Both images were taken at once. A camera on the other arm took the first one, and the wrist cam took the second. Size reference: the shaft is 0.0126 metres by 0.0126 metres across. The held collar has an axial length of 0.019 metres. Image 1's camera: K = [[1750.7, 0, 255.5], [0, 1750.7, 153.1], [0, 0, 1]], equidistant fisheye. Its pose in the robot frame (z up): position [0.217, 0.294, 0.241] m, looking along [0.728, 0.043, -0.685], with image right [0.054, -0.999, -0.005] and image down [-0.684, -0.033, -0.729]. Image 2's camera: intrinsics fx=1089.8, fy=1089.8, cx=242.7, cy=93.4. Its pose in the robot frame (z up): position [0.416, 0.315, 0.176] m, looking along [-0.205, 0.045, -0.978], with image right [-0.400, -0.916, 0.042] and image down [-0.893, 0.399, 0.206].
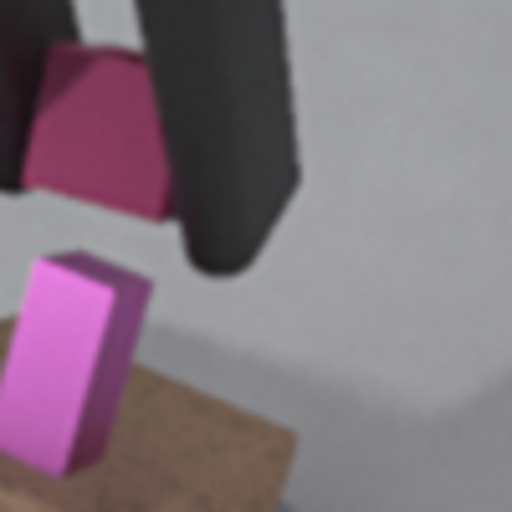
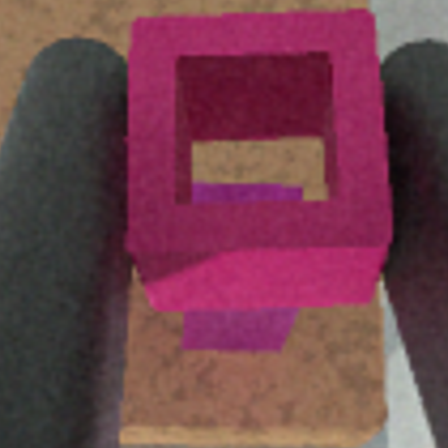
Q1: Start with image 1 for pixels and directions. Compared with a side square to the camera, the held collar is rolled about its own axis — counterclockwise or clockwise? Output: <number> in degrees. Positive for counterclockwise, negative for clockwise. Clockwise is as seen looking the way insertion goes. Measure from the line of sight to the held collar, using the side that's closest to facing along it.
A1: -24.2

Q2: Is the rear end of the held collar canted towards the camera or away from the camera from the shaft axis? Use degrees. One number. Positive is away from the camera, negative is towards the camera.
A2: 2.3

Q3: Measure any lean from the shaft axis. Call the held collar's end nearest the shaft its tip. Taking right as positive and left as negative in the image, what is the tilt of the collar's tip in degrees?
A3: 4.5°

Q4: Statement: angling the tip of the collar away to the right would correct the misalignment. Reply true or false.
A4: false

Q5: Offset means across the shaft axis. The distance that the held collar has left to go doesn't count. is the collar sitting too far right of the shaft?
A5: yes

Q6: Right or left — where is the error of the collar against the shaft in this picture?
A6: Right
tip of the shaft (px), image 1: (96, 269)
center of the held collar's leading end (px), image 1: (123, 198)
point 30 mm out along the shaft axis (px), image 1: (156, 61)
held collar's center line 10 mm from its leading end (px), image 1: (138, 127)
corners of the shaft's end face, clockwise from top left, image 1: (36, 257), (80, 248), (156, 280), (113, 291)
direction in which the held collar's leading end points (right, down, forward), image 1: [-0.21, 0.97, 0.14]
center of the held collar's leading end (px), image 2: (259, 202)
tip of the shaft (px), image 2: (244, 239)
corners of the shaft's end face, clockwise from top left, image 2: (187, 181), (302, 185), (304, 298), (183, 296)
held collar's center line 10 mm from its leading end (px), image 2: (257, 165)
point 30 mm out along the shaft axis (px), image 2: (266, 131)
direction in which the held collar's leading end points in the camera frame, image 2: [0.03, 0.42, 0.91]
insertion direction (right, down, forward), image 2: [-0.06, 0.41, 0.91]
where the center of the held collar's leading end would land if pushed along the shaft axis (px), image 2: (252, 234)
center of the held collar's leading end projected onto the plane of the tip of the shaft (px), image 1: (103, 270)
